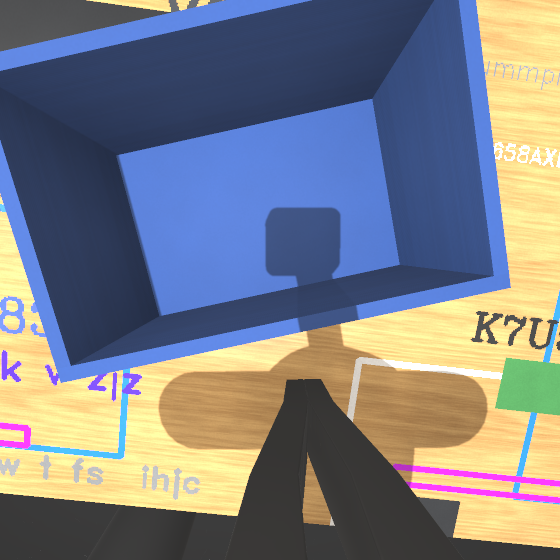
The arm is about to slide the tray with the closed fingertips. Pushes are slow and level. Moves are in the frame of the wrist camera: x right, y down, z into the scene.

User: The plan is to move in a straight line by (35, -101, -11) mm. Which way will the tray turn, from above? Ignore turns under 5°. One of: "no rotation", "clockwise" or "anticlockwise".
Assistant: anticlockwise

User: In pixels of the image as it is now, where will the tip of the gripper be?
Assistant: (386, 184)

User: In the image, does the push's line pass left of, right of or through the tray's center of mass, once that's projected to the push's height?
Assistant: Right of it

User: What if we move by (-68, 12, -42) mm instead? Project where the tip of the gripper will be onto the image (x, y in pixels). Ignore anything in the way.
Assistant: (106, 500)

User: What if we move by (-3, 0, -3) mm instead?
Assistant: (297, 405)
